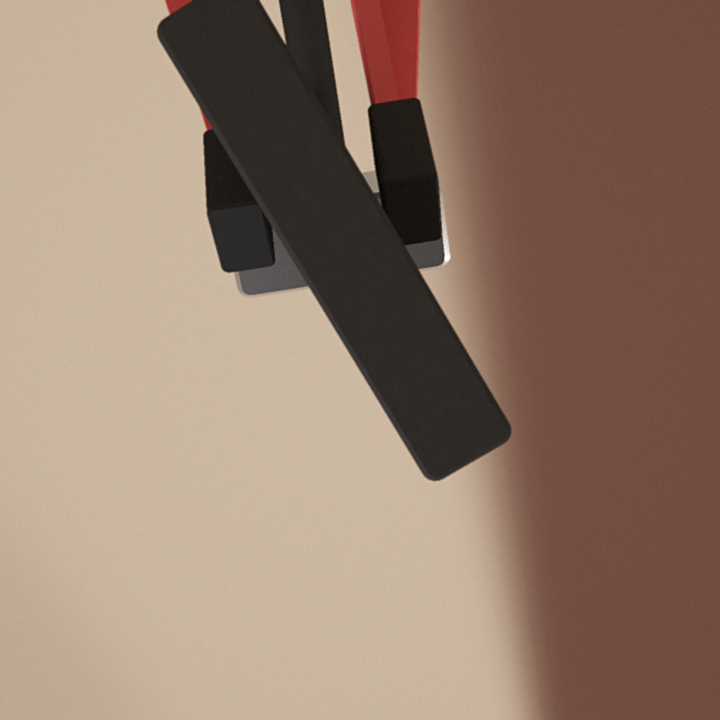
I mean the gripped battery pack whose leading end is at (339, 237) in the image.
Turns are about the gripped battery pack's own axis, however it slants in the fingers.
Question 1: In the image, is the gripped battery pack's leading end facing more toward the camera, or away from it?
toward

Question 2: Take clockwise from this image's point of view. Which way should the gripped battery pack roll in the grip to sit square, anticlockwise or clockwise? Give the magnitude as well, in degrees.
clockwise, 22.1 degrees
